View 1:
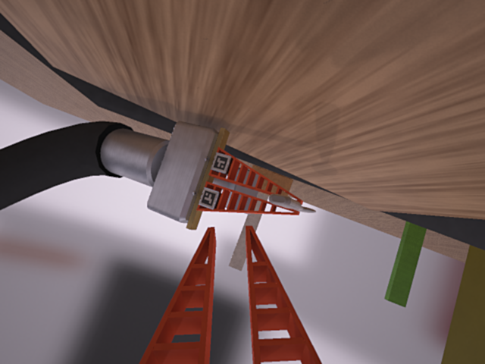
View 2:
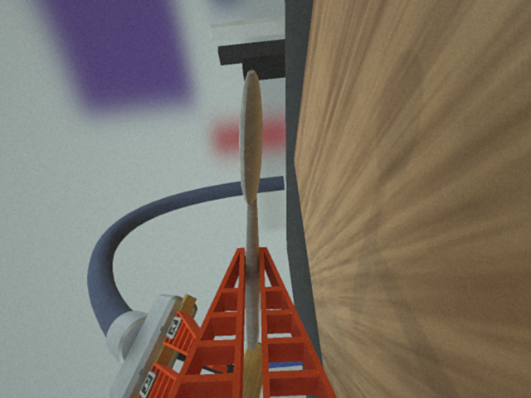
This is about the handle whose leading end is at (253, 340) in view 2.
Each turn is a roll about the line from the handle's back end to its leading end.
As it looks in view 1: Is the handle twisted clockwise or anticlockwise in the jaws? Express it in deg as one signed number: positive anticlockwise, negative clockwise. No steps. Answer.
8
